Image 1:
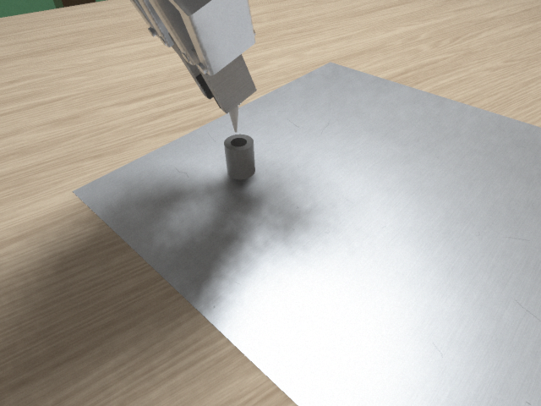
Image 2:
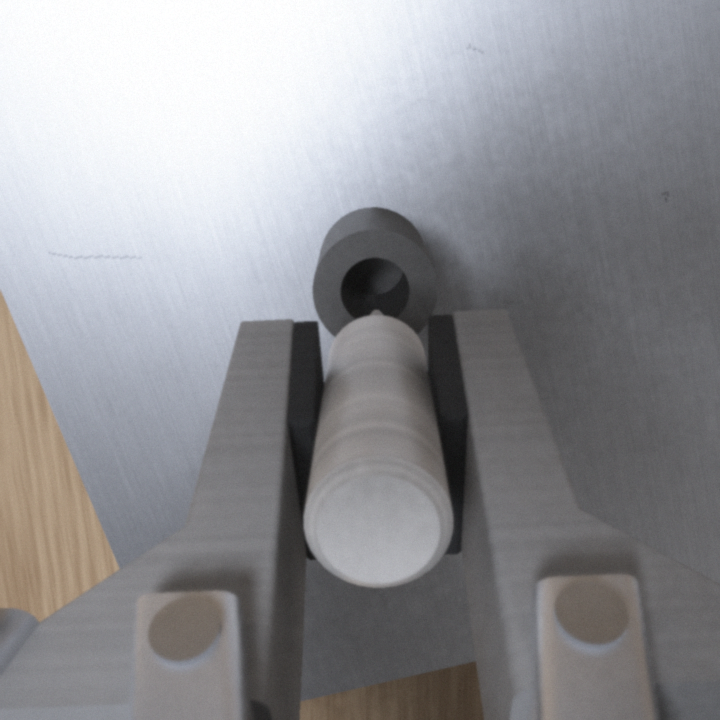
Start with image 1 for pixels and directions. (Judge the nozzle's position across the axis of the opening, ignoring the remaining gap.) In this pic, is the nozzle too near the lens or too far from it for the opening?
Too near
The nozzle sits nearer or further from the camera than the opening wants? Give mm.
Nearer, 0.6 mm.
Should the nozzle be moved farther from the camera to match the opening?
Yes
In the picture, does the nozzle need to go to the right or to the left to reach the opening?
It needs to go to the right.
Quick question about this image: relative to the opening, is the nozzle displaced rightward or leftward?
It's displaced leftward.
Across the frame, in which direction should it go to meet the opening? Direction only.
right
